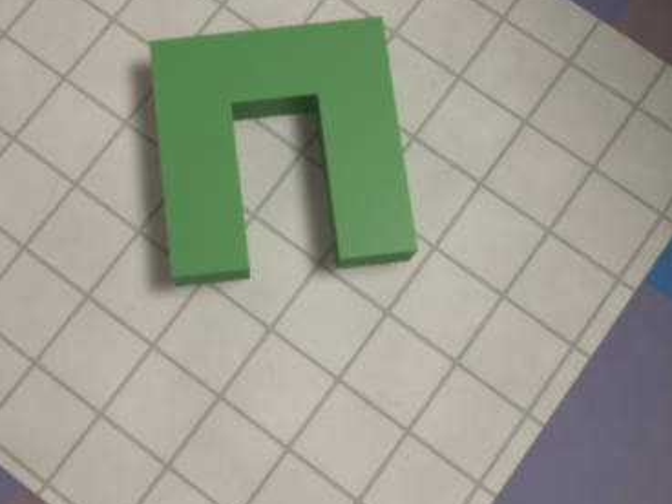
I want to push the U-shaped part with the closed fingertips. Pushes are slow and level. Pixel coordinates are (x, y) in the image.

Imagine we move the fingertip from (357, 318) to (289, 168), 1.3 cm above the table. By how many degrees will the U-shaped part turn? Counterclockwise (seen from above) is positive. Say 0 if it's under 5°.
0
